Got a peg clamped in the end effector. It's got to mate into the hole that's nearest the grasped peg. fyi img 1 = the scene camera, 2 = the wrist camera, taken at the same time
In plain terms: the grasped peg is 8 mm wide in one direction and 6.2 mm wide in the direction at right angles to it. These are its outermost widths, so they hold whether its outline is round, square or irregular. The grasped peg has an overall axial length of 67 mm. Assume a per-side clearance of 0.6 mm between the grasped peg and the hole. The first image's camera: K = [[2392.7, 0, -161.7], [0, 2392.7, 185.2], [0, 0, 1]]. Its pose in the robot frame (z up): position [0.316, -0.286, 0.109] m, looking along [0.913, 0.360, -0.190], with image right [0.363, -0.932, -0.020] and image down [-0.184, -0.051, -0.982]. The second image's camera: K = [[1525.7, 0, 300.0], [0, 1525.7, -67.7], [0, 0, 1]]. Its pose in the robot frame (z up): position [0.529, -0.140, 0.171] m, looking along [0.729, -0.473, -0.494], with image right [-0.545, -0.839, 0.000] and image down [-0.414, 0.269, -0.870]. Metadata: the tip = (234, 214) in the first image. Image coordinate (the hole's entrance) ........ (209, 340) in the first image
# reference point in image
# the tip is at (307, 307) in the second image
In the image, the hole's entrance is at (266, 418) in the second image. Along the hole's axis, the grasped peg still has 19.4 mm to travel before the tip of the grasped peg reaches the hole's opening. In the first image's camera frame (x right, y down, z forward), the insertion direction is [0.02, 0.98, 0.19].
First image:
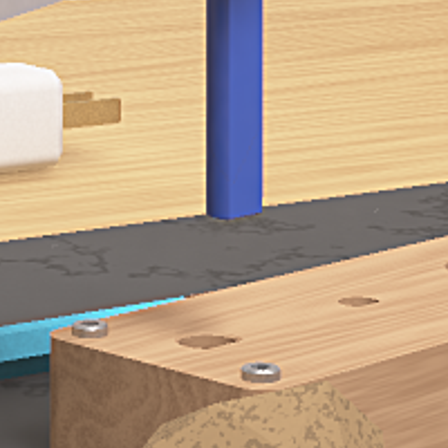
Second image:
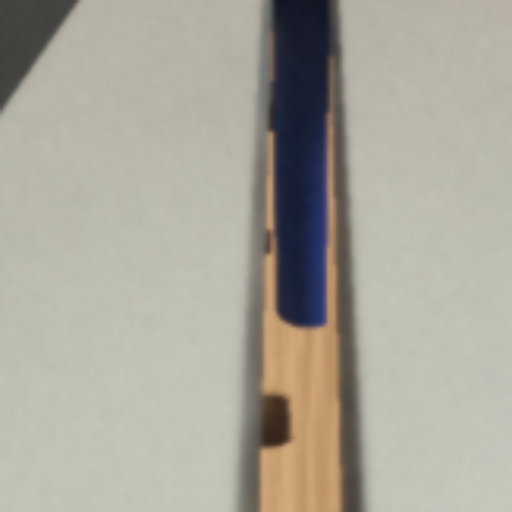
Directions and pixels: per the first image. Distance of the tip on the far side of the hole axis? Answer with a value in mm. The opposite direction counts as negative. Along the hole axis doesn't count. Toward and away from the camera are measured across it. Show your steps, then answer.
The first image: tip at (234, 214), hole at (209, 340)
The second image: tip at (307, 307), hole at (266, 418)
Let g be the gap along the axis, d the offset away from the first image's camera, and s the offset to the right in the first image
s ≈ 3.4 mm
In the first image it looks 17.8 mm out along the axis: 0.97 g + 0.25 d = 17.8
In the second image it looks 5.2 mm across the axis (right is positive): -0.69 d + 0.73 s = 5.2
Solving: g = 19.4 mm, d = -3.9 mm
Answer: -3.9
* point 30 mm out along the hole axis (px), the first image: (211, 136)
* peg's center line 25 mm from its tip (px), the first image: (234, 39)
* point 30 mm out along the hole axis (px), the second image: (263, 238)
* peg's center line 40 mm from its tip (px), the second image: (308, 35)
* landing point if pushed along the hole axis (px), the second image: (307, 420)
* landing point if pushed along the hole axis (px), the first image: (233, 347)
